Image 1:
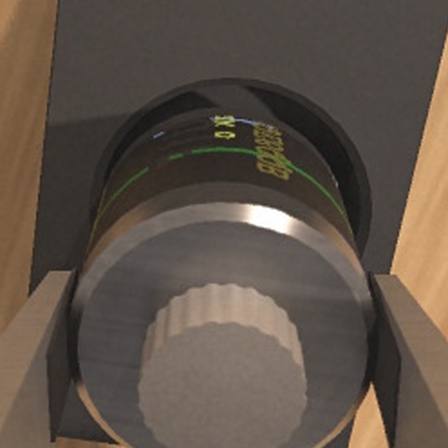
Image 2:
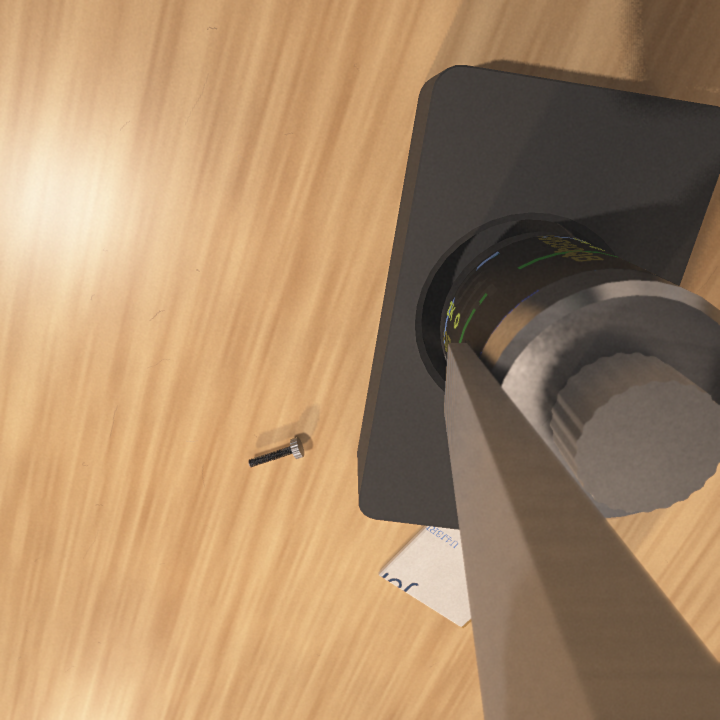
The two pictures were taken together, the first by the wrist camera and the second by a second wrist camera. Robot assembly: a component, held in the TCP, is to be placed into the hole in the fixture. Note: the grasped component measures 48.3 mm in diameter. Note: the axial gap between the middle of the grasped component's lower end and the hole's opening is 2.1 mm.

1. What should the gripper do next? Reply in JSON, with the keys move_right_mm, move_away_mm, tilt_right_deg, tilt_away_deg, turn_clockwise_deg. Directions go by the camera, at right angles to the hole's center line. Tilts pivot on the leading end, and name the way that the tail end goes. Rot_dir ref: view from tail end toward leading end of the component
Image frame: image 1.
{"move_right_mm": 1.7, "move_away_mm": -0.3, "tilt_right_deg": 0, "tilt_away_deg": 0, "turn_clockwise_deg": 0}
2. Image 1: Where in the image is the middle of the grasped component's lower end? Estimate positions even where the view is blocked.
(221, 220)
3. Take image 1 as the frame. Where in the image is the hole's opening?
(229, 215)
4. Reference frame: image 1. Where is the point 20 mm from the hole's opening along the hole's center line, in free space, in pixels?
(231, 255)
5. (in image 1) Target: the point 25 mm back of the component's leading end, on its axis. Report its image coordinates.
(221, 274)
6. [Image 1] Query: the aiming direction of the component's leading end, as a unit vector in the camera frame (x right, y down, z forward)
[0.03, -0.37, 0.93]
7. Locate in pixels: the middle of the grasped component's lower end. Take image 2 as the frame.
(530, 322)
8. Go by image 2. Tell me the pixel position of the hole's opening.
(521, 321)
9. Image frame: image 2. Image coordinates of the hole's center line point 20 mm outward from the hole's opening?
(544, 347)
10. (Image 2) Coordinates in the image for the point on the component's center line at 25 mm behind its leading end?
(562, 356)
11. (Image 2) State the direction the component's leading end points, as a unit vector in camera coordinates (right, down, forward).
[0.00, -0.36, 0.93]
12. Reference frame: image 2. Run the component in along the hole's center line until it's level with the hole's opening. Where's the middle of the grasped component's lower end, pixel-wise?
(528, 319)
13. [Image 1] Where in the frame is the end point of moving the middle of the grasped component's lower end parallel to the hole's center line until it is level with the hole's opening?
(221, 216)
